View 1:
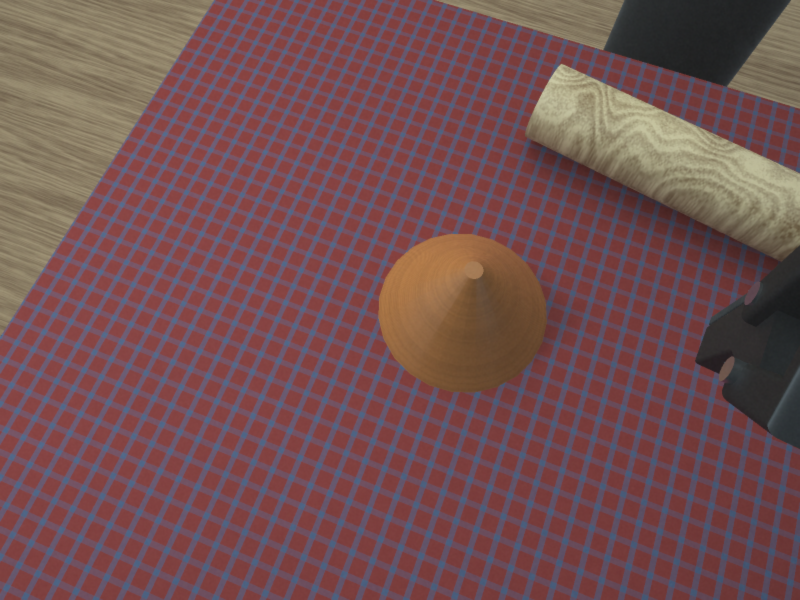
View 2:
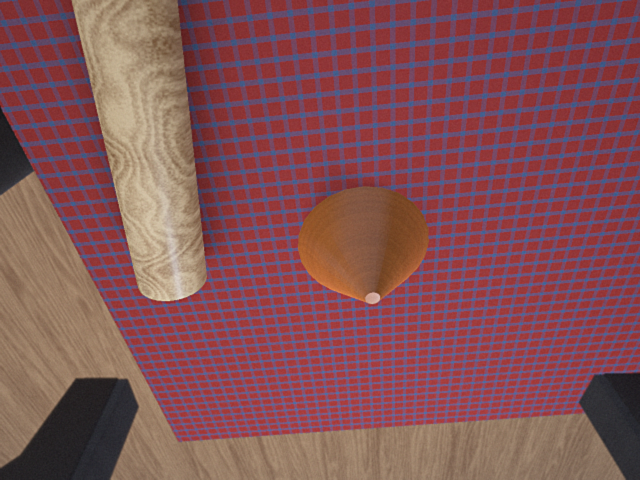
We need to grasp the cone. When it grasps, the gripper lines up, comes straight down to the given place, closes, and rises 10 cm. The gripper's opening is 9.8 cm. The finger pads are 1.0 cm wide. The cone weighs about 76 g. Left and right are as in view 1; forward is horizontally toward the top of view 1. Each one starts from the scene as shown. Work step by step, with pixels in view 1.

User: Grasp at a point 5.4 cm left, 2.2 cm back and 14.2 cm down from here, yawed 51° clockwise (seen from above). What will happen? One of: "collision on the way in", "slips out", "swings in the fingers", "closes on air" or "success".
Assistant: Open fingertips: [382, 399] and [597, 356]
Their height above the table: 0.5 cm
Way in: clear.
The fingers overlap it by 0.7 cm from their tips.
They meet a corner or a slope.
That's too steep for friction to hold.
Answer: slips out

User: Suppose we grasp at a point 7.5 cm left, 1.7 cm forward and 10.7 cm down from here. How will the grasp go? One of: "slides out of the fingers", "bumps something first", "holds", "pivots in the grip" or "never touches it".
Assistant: Open fingertips: [391, 368] and [495, 172]
Their height above the table: 4.0 cm
Way in: clear.
The fingers overlap it by 0.4 cm from their tips.
They meet a corner or a slope.
That's too steep for friction to hold.
Answer: slides out of the fingers
